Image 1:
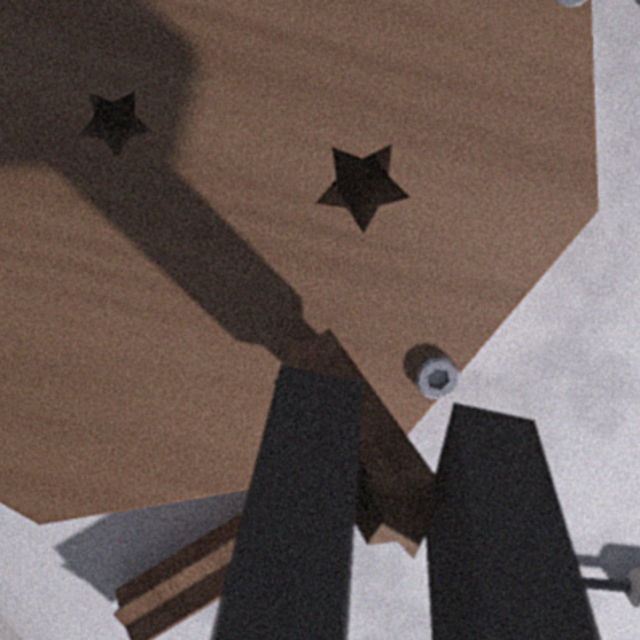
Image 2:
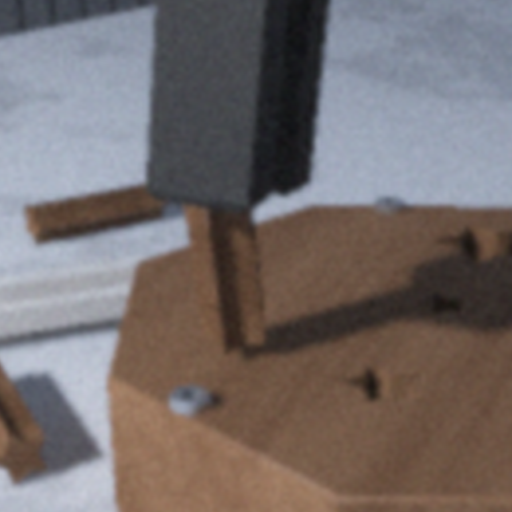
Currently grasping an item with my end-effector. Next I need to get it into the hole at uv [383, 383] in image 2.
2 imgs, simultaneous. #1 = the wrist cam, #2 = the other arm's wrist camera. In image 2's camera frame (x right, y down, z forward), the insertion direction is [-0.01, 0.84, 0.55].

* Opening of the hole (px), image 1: (362, 185)
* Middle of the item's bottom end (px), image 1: (309, 362)
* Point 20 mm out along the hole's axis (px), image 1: (388, 231)
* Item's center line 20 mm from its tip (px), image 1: (358, 438)
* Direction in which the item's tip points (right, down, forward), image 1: [-0.36, -0.33, 0.87]
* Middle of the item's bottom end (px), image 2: (236, 334)
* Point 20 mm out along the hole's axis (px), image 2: (391, 261)
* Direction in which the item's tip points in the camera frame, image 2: [0.08, 0.72, 0.69]
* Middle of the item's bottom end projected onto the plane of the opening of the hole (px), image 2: (236, 353)
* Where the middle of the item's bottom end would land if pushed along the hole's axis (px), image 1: (306, 352)
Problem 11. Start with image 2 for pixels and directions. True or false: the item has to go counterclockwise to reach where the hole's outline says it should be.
False.
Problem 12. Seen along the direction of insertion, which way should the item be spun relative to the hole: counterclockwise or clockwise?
It should be spun clockwise.
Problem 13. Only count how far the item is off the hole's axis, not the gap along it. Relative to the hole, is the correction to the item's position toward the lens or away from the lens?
Toward the lens
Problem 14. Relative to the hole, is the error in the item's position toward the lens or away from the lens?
Away from the lens
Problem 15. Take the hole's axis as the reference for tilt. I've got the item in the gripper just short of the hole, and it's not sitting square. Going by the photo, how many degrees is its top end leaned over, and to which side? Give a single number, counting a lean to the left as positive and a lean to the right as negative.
4.9°
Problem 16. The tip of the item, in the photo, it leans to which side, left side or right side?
right
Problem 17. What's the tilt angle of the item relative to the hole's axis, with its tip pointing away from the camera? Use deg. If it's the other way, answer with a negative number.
10.9
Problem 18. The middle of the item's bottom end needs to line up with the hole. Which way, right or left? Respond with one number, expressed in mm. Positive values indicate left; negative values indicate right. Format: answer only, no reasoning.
-23.5
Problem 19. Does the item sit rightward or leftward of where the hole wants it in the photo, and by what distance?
Leftward, 23.5 mm
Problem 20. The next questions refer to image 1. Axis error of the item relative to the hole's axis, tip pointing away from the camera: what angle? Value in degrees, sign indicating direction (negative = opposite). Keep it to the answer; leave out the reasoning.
-7.8
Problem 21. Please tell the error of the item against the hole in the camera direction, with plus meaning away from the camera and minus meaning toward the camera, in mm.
+20.0 mm
